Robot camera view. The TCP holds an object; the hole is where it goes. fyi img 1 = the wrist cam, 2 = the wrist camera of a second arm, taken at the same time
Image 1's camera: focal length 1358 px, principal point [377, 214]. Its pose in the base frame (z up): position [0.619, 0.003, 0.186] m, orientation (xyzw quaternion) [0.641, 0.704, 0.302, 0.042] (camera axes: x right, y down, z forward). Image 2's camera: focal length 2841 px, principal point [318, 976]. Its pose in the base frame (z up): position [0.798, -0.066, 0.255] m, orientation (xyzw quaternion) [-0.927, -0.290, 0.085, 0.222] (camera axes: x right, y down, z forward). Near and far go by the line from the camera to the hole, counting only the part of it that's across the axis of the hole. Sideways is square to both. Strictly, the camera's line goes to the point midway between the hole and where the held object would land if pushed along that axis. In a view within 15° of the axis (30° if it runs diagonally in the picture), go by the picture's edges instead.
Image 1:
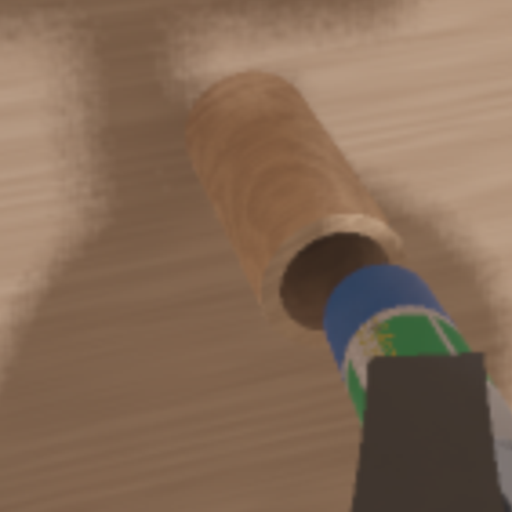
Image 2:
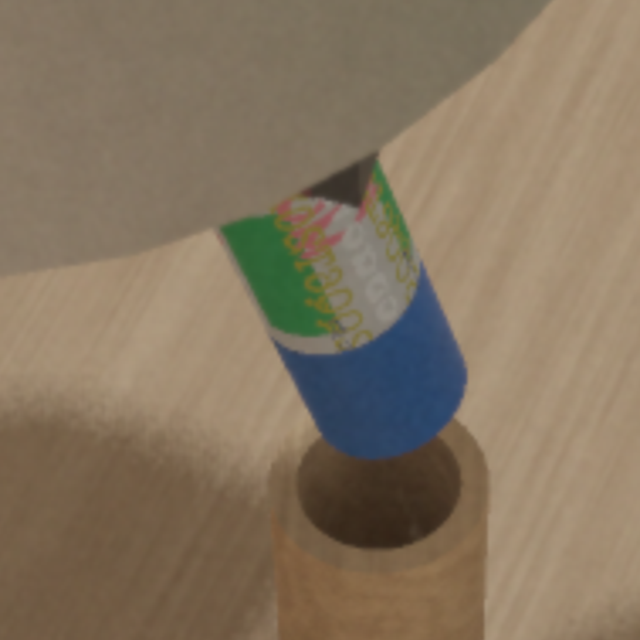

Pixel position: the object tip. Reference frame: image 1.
[380, 317]

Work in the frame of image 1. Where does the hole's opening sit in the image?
[336, 282]

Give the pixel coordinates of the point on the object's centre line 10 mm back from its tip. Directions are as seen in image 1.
[395, 347]

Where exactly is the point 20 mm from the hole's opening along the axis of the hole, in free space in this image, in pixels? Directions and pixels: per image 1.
[387, 370]

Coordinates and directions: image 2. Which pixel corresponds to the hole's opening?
[378, 482]

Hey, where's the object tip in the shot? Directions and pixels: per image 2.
[390, 393]

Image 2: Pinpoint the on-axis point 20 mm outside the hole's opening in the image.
[376, 336]

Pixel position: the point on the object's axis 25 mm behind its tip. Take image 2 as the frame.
[303, 210]

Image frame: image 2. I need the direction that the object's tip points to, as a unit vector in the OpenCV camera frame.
[0.30, 0.41, 0.86]

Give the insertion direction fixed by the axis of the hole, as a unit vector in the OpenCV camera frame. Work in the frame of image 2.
[0.03, 0.46, 0.89]

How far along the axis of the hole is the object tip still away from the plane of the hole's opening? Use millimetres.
9.4 mm

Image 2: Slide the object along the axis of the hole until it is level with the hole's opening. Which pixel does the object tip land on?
[390, 459]

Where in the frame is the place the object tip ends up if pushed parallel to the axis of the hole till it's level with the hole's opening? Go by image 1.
[356, 278]

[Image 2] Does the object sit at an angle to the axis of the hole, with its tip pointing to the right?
Yes

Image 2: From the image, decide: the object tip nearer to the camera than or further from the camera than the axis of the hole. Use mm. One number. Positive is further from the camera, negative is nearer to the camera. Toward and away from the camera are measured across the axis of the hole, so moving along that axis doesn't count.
+2.5

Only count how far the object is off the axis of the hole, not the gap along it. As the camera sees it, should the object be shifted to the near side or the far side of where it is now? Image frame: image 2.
the near side

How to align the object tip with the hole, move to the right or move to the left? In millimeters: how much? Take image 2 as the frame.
Left, 1.1 mm

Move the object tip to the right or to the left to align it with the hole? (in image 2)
Left
